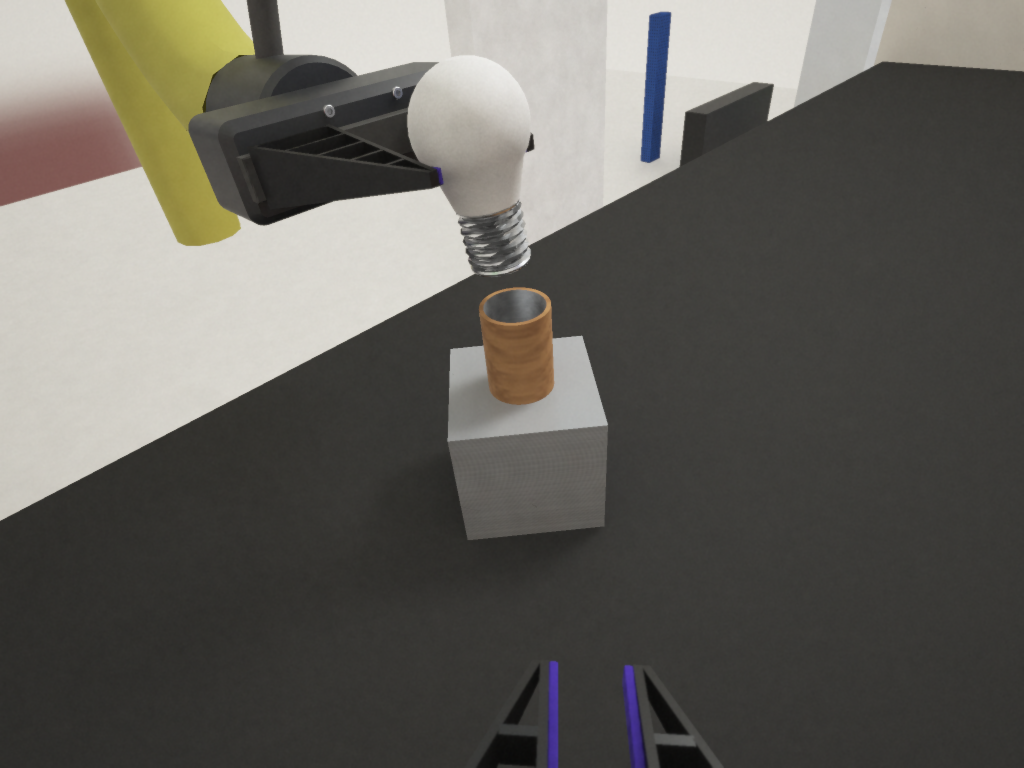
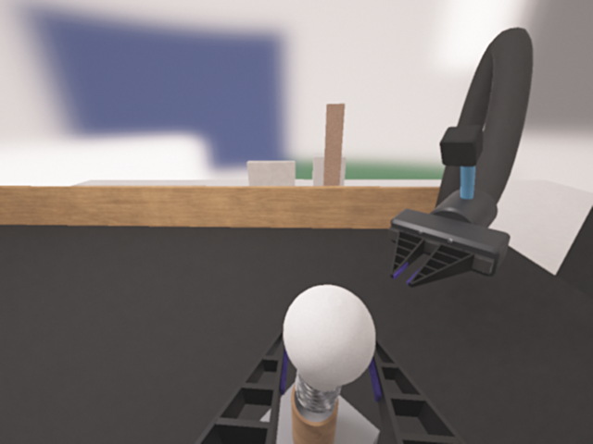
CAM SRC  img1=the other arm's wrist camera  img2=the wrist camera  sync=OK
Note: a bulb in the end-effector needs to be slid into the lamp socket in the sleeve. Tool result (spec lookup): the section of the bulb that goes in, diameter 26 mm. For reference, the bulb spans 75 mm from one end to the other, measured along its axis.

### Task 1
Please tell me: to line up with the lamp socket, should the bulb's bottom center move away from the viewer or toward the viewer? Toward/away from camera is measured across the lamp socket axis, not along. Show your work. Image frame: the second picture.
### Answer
The second picture: bottom at (316, 388), lamp socket at (314, 397)
The first picture: bottom at (500, 262), lamp socket at (514, 305)
Let g be the gap along the axis, d the offset away from the second picture's camera, and s the offset to the right in the second picture
s ≈ 1.0 mm
In the second picture it looks 4.2 mm out along the axis: 0.49 g + 0.87 d = 4.2
In the first picture it looks 17.8 mm out along the axis: 0.86 g - 0.4 d - 0.32 s = 17.8
Solving: g = 18.5 mm, d = -5.6 mm
=> away
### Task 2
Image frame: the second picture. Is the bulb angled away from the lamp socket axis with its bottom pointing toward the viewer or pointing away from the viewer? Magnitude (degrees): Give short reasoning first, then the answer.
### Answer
Bottom at (316, 388)
50 mm back along its center line: (327, 336)
If it were straight, that would be at (319, 328)
The difference has a component of 7.1 px toward the viewer
At about 1.67 px/mm, that's 7.1 / 1.67 = 4.3 mm
Its back end leans asin(4.3 / 50) = 5° that way, so its bottom points away from the viewer
=> 5 degrees away
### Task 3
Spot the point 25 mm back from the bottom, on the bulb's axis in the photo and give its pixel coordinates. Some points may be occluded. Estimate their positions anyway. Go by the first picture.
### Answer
(487, 204)
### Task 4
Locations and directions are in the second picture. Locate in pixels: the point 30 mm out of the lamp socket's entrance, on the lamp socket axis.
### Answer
(315, 367)
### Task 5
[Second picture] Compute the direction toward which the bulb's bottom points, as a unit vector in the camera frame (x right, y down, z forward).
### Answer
[-0.06, 0.87, 0.49]
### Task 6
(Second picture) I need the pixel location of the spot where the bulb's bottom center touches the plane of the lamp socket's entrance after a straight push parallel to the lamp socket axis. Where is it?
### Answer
(315, 407)
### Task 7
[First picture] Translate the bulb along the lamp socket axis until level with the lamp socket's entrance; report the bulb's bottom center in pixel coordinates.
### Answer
(504, 301)
